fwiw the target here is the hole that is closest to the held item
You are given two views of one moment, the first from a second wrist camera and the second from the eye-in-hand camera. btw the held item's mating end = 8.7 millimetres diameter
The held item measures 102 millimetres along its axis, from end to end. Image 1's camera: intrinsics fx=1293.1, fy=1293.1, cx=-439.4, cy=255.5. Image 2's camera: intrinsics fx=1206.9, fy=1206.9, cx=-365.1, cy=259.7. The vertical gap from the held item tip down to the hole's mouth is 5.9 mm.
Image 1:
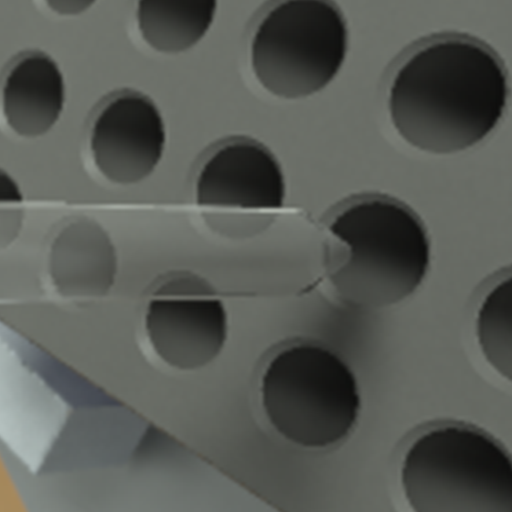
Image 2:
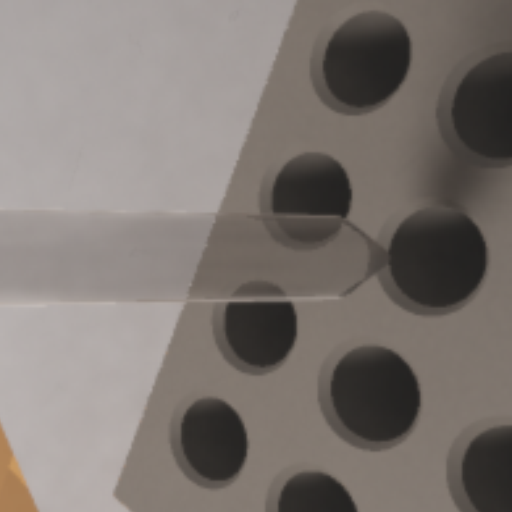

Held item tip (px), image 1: [341, 253]
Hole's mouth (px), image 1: [367, 254]
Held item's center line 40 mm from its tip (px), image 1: [30, 253]
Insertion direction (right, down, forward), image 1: [0.90, 0.00, 0.44]
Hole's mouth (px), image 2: [429, 256]
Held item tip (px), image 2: [379, 257]
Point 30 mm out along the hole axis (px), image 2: [214, 254]
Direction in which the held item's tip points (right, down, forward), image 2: [0.92, 0.00, 0.40]
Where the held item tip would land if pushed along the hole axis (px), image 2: [419, 257]
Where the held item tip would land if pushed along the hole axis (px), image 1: [378, 253]

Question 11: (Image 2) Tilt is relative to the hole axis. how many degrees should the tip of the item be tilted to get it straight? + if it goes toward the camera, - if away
+2.4°

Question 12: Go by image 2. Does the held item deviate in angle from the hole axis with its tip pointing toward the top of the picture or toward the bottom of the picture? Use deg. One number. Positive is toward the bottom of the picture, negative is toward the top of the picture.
-0.3

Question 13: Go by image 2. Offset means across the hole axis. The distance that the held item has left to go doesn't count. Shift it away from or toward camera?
Toward

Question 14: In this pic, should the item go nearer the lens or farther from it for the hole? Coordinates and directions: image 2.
Nearer

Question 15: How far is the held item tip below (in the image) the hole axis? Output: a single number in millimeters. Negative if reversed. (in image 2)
0.1

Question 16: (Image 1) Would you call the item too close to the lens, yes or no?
Yes

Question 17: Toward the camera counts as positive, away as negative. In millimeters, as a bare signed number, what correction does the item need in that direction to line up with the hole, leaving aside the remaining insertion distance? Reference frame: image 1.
-1.1
